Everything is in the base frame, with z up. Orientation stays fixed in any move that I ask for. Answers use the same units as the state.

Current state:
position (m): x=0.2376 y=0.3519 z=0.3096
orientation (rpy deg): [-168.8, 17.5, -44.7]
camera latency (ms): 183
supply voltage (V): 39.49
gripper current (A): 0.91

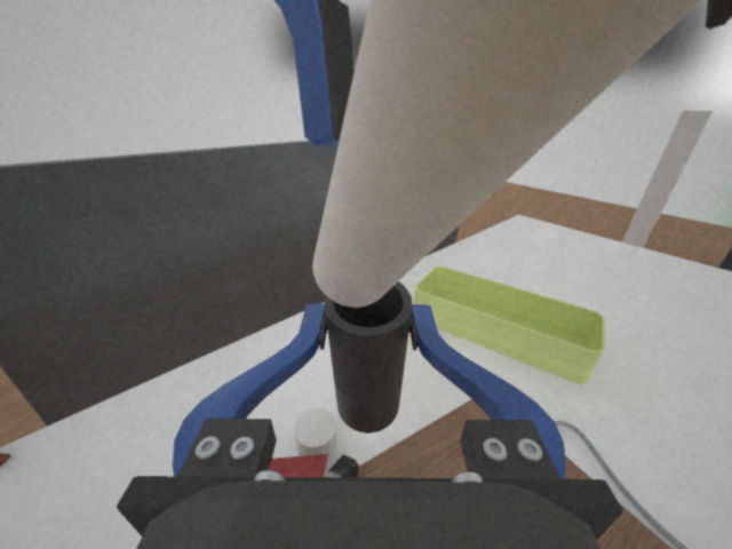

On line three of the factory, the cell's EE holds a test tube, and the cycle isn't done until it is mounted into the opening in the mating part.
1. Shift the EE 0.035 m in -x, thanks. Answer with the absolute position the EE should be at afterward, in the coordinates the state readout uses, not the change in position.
x=0.2026 y=0.3519 z=0.3096
